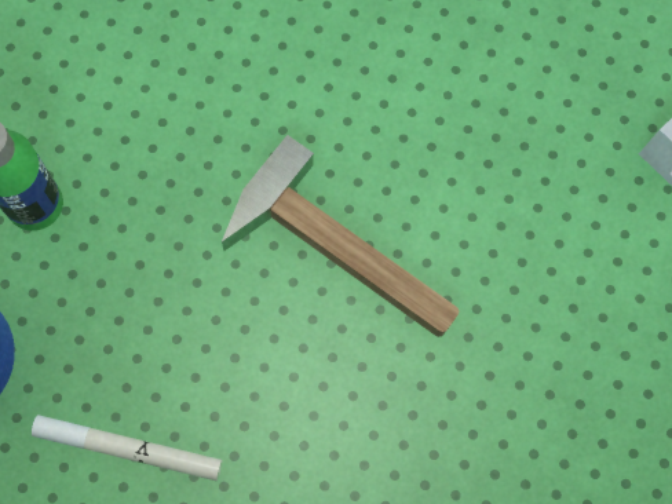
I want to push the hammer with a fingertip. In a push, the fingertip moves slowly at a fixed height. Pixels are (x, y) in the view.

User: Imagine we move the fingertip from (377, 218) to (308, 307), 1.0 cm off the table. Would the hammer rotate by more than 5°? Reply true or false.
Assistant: true
